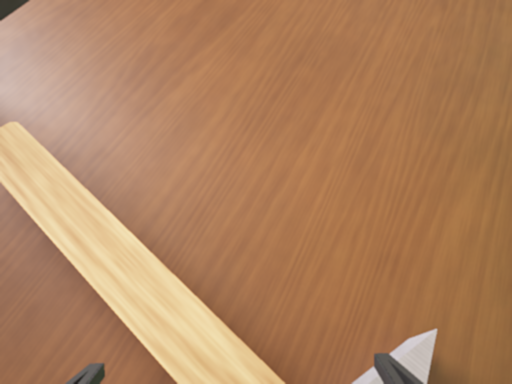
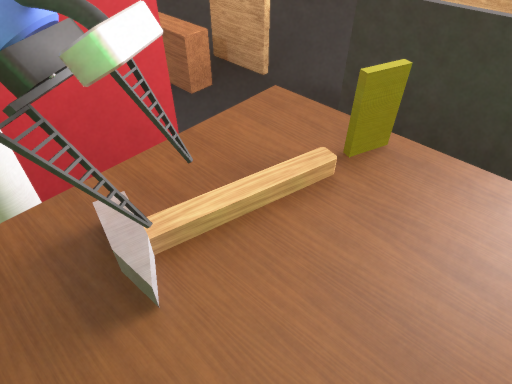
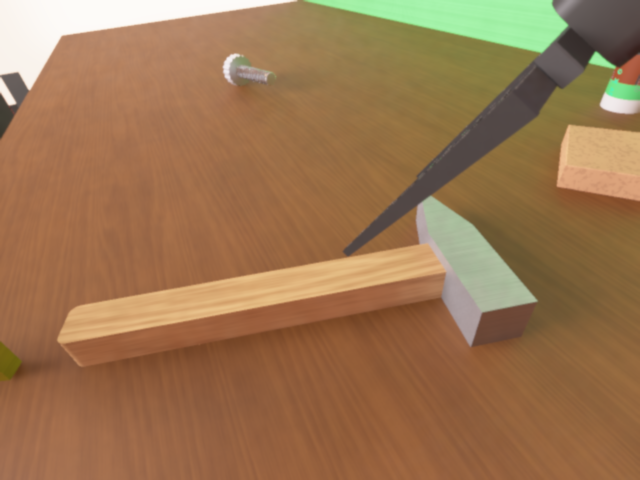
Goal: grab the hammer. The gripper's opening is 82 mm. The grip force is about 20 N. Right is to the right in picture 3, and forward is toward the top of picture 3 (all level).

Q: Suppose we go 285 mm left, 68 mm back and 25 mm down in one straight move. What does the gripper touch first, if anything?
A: The tall plastic block
